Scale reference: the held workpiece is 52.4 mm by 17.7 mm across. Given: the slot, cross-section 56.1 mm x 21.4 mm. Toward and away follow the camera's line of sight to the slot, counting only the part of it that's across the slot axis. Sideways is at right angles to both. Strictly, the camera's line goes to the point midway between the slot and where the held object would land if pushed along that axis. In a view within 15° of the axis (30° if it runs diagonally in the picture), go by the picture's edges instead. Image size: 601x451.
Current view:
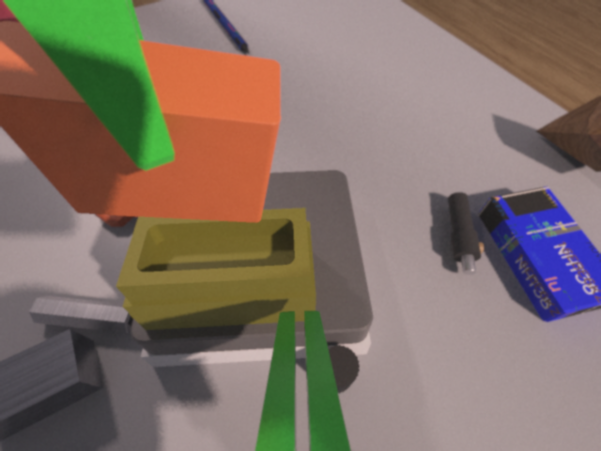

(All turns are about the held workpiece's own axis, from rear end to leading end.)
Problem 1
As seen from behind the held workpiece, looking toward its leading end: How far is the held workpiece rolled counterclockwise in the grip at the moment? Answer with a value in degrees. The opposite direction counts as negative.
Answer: -17
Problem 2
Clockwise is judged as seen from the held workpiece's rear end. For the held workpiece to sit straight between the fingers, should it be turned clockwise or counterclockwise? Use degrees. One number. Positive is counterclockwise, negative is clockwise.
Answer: 17
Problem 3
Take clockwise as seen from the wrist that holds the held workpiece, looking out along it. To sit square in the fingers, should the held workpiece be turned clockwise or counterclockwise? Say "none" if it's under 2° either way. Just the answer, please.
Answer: counterclockwise
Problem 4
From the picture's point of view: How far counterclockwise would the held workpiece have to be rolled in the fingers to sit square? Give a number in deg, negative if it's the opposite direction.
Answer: 17
